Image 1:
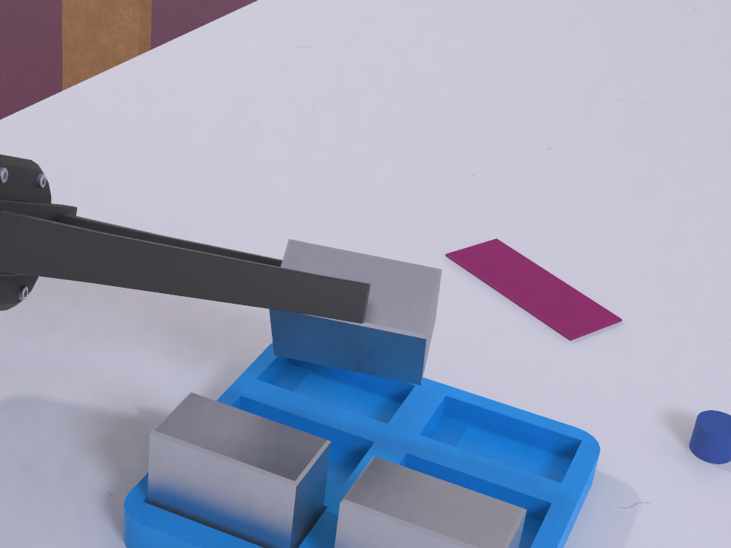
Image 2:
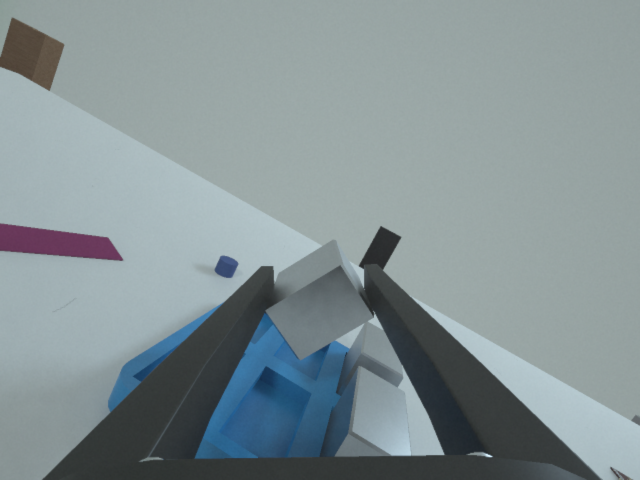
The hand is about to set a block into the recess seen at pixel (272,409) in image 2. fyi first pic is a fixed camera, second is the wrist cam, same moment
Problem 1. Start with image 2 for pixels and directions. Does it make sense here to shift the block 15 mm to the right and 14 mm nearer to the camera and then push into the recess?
Not yet. Swing the block's tail end 30 deg to the left and 6 deg nearer to the camera, pivoting on its bottom. Roll it 12 deg clockwise, as seen from its tail end. Then make that move, and guide it straight in.
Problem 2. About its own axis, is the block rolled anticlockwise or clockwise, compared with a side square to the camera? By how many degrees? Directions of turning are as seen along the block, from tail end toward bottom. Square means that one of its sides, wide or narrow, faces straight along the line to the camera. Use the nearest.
18 deg anticlockwise
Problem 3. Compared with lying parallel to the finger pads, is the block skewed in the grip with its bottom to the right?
No
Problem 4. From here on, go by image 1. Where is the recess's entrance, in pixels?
(289, 439)
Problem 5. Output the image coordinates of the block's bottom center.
(355, 338)
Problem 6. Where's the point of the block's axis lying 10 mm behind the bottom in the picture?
(355, 324)
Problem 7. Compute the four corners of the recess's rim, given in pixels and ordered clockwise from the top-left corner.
(240, 395), (374, 441), (342, 486), (203, 436)
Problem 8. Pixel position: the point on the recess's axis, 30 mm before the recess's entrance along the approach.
(297, 364)
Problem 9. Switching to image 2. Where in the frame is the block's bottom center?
(286, 311)
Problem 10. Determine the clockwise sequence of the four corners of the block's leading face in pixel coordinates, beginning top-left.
(277, 275), (301, 310), (297, 358), (264, 312)
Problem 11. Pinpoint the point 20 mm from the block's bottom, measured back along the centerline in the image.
(323, 289)
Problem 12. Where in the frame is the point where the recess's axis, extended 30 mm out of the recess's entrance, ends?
(303, 353)
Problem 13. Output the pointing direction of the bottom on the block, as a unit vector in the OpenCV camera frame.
[-0.85, 0.52, 0.09]
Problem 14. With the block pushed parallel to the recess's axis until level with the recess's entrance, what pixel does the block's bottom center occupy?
(252, 375)
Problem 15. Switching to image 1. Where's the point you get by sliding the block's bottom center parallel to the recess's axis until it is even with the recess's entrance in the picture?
(344, 426)
